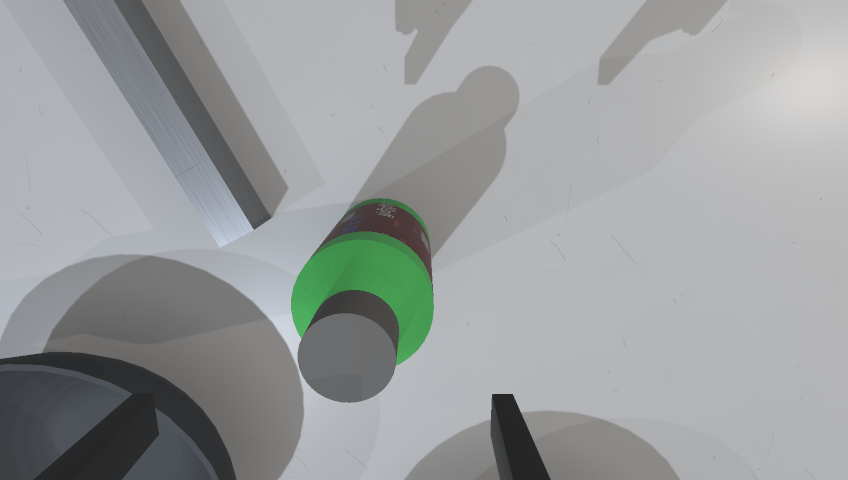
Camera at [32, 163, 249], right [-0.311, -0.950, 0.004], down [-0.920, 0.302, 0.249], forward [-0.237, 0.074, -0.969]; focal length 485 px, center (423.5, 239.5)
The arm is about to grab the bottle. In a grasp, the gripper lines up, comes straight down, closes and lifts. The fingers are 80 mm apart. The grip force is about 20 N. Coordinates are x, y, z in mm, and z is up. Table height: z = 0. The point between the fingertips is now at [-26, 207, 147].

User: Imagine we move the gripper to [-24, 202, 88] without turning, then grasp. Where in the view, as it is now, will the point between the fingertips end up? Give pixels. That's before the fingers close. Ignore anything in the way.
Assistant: [367, 305]

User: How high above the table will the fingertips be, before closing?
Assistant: 88 mm

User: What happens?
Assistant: It's held firmly, and lifts cleanly.
